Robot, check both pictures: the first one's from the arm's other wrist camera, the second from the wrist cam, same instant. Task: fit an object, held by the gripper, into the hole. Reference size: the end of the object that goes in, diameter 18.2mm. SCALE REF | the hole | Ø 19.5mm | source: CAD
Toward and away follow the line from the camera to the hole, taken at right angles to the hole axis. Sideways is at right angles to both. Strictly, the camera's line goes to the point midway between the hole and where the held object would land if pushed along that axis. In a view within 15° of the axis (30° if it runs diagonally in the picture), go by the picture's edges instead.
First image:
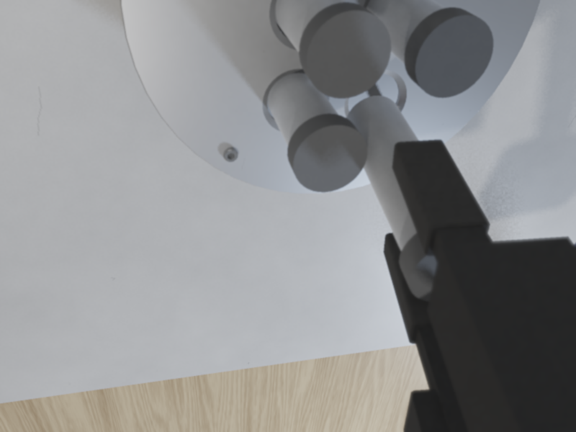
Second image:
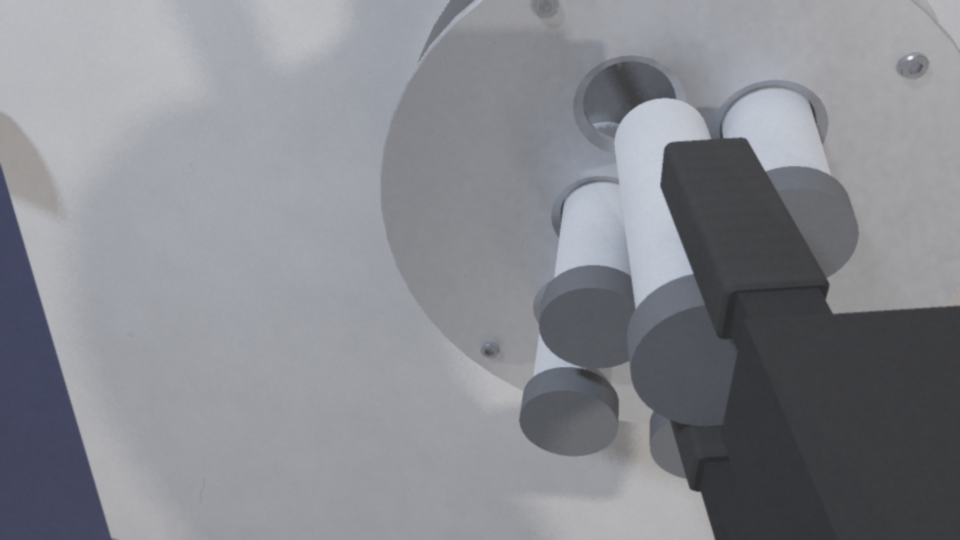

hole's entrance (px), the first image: (375, 101)
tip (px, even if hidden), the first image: (371, 118)
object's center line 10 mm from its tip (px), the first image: (380, 135)
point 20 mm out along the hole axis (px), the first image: (399, 128)
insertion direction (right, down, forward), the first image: [-0.24, -0.60, 0.76]
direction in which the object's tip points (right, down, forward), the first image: [-0.16, -0.67, 0.73]
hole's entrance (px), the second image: (629, 107)
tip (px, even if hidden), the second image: (660, 139)
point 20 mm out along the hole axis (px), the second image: (627, 157)
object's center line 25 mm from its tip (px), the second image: (675, 203)
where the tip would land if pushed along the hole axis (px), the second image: (659, 110)
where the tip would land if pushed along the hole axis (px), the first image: (358, 103)
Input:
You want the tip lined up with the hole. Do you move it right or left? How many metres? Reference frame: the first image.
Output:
0.0048 m right
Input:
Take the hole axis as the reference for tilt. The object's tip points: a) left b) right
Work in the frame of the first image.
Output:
b
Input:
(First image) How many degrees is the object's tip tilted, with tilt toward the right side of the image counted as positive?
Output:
6°
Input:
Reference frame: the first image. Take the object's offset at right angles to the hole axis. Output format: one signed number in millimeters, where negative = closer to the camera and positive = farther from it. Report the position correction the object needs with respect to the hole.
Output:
4.2
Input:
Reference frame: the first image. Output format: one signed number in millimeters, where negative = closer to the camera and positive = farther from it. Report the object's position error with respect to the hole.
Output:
-4.2
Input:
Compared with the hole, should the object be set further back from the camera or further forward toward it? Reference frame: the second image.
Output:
Further forward
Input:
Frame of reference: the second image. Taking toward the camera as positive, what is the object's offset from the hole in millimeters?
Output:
-0.8 mm
